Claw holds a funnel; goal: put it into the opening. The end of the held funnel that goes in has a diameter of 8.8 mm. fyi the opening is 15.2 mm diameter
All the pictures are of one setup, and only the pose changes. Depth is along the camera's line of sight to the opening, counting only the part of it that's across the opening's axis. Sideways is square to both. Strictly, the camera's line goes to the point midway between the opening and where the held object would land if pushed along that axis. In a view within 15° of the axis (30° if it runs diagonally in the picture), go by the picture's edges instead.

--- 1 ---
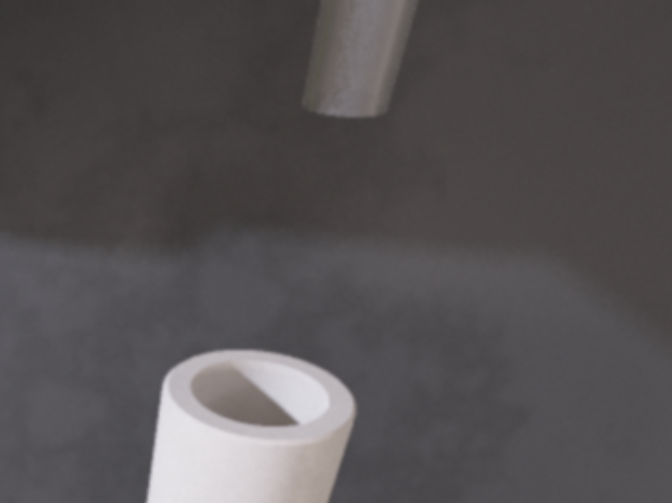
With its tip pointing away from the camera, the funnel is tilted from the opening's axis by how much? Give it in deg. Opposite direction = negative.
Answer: 0.3
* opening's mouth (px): (258, 391)
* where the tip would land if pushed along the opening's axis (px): (274, 398)
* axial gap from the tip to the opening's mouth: 28.4 mm

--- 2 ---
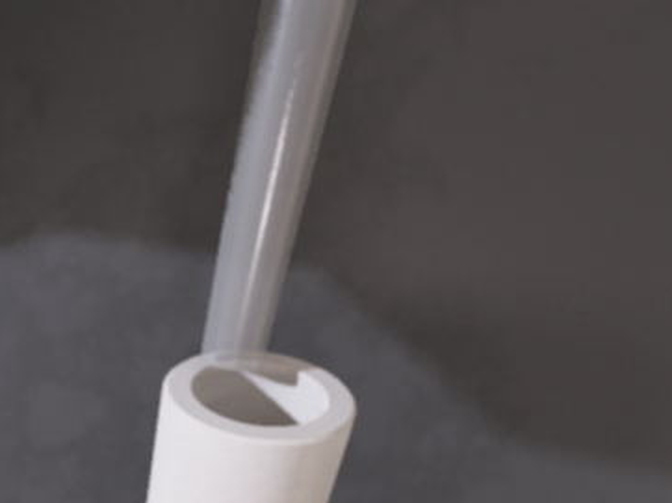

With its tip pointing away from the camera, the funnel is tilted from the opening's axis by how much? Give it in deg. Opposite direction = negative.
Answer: -9.4
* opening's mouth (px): (258, 391)
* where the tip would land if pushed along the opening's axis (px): (230, 366)
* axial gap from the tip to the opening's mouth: 0.7 mm

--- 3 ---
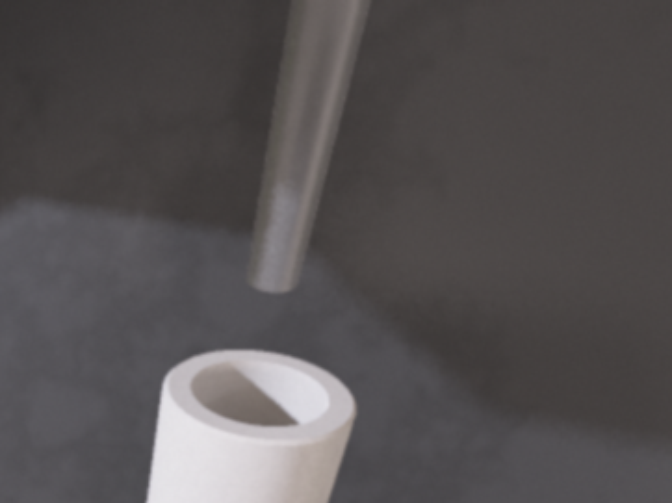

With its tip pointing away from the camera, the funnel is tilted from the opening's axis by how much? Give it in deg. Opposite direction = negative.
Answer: 4.3
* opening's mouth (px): (258, 391)
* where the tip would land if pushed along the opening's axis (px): (270, 287)
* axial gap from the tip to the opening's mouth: 1.0 mm

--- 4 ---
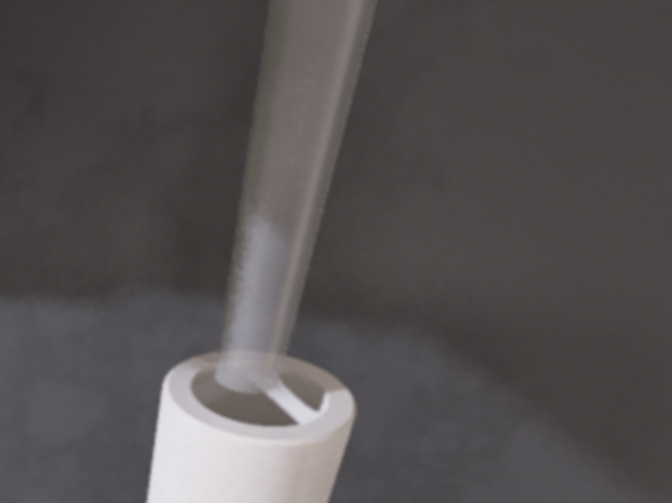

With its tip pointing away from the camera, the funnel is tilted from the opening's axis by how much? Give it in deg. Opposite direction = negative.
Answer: -0.3
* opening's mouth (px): (258, 391)
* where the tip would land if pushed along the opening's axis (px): (244, 387)
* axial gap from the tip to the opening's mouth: 1.1 mm

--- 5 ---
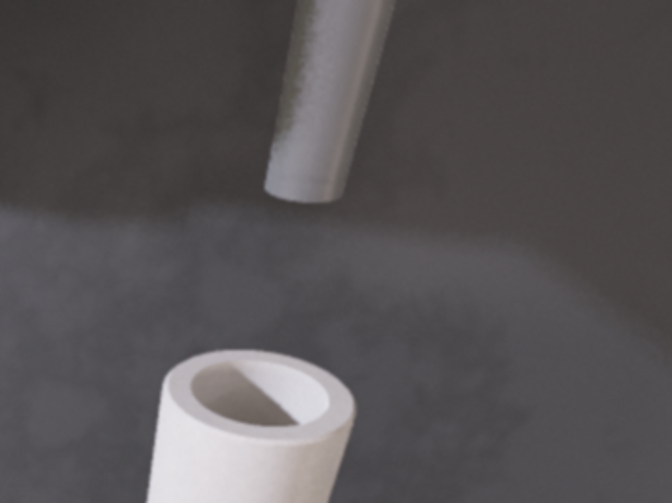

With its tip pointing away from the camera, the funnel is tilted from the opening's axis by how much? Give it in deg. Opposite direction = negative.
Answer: 0.0
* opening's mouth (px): (258, 391)
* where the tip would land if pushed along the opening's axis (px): (258, 391)
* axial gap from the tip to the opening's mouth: 21.2 mm

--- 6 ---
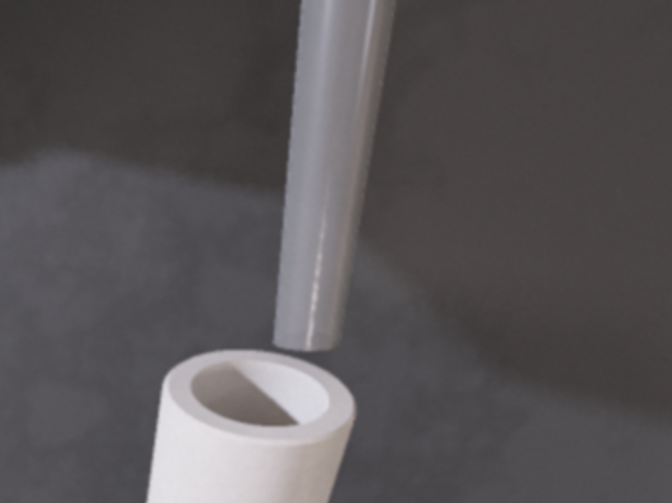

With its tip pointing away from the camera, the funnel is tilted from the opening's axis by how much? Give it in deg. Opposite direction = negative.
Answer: -12.3
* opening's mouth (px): (258, 391)
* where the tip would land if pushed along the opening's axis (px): (298, 374)
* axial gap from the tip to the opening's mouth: 3.9 mm

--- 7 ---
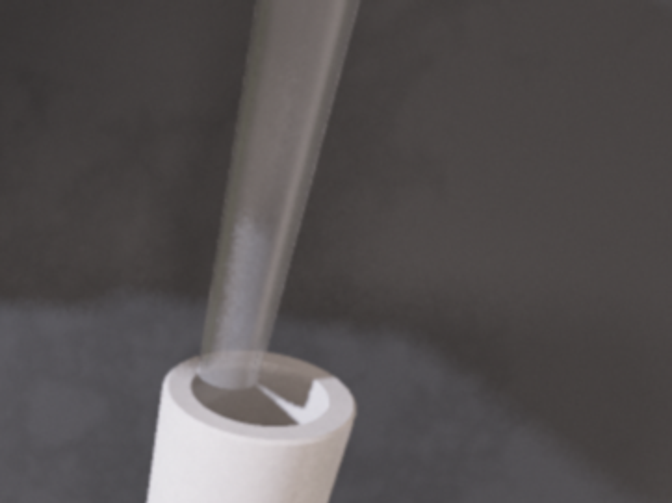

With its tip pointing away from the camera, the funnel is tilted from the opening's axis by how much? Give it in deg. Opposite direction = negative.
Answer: 0.2
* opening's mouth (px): (258, 391)
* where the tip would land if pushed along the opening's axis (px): (227, 375)
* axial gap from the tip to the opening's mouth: 0.2 mm

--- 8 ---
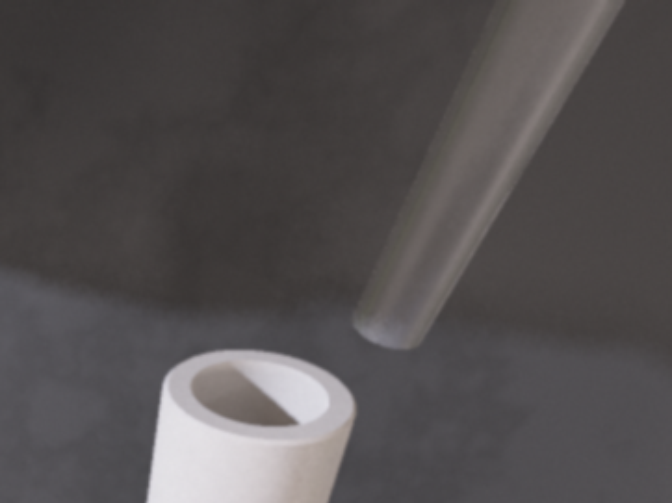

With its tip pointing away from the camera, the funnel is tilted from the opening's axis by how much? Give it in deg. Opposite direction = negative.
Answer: 3.9
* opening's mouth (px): (258, 391)
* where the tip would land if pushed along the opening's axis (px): (360, 410)
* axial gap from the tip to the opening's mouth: 9.3 mm
